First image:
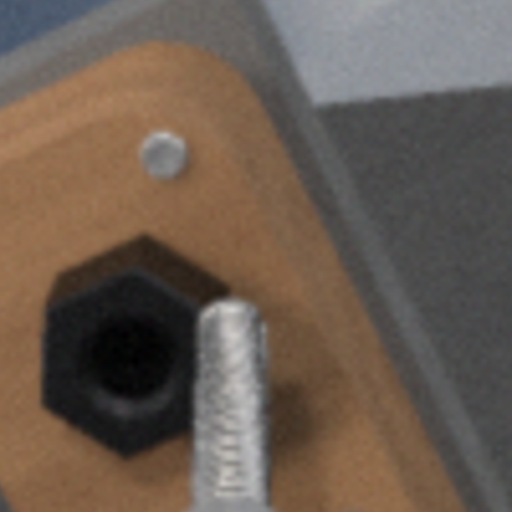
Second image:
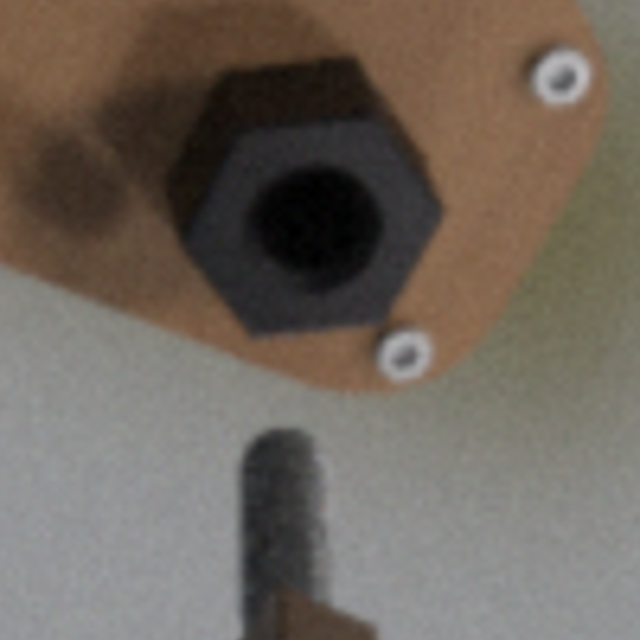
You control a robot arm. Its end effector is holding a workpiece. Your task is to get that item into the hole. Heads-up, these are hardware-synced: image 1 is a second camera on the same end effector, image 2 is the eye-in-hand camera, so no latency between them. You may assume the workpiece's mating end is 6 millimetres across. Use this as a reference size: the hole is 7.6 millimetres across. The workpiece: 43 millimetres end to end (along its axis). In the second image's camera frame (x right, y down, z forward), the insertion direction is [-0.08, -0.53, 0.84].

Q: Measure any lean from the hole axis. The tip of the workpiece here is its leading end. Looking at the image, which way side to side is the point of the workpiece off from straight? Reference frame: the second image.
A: Right

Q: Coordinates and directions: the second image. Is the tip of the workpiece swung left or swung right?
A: It's swung right.

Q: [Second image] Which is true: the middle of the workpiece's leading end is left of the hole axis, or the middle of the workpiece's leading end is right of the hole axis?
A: Left

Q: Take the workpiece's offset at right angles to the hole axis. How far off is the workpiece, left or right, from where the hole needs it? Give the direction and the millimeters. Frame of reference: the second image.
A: 6.1 mm left

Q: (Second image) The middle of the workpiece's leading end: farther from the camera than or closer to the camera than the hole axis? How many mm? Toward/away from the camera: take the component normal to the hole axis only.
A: 10.7 mm farther

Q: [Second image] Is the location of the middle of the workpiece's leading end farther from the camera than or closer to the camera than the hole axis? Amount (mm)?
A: 10.7 mm farther
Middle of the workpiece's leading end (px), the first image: (232, 330)
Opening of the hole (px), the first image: (130, 366)
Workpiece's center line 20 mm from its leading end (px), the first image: (231, 440)
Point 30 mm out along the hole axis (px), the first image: (94, 494)
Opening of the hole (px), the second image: (312, 230)
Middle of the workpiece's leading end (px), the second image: (283, 464)
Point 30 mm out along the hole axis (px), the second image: (376, 437)
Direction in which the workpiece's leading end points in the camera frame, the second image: [0.03, -0.49, 0.87]
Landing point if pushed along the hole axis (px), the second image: (264, 386)
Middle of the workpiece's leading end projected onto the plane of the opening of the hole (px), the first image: (239, 287)

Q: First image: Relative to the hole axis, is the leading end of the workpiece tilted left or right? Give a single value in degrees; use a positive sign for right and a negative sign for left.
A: -4

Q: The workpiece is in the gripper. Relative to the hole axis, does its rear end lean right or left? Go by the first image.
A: Right
